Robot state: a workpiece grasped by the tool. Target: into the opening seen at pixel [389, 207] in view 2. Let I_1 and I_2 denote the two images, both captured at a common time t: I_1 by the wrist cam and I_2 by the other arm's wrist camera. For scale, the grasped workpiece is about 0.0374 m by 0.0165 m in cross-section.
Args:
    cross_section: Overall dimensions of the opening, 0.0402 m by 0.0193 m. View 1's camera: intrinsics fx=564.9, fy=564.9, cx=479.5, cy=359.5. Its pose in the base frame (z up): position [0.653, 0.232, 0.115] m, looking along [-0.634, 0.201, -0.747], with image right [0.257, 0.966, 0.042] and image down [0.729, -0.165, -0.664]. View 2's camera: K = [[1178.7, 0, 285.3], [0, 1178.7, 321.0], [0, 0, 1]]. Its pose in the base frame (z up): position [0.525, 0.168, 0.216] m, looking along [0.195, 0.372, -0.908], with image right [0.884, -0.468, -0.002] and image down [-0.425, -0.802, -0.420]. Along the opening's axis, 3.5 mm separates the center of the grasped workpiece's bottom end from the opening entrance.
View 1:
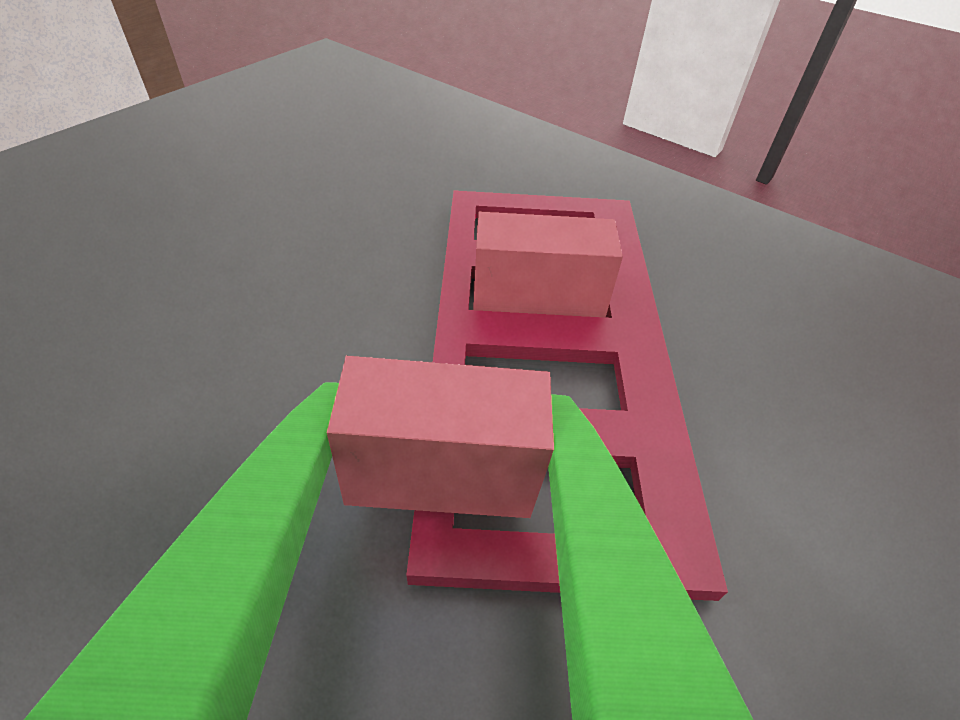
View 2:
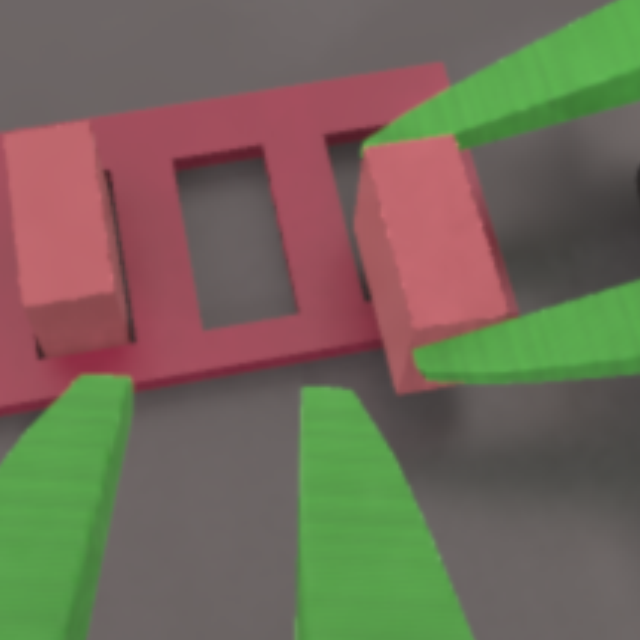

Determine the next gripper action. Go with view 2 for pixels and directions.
Swing the workpiece's back end 3° toward the viewer, pivoting on its bottom. Shift the workpiece 8.6 mm to the left and 21.5 mm away from the viewer. Then push it straight in.
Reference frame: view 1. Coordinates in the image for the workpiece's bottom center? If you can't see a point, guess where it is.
[441, 475]
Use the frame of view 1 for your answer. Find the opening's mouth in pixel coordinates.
[549, 490]
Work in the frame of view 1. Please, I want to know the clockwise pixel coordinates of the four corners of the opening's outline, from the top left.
[458, 447], [635, 456], [649, 538], [452, 528]
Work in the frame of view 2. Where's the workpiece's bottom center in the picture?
[415, 301]
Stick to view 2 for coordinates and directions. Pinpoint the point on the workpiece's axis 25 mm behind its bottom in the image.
[433, 233]
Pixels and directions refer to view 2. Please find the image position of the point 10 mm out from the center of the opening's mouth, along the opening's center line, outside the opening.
[393, 182]
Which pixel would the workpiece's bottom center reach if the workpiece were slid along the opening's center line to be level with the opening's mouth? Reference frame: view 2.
[414, 308]
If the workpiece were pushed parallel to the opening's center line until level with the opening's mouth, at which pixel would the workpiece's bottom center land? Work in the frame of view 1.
[441, 483]
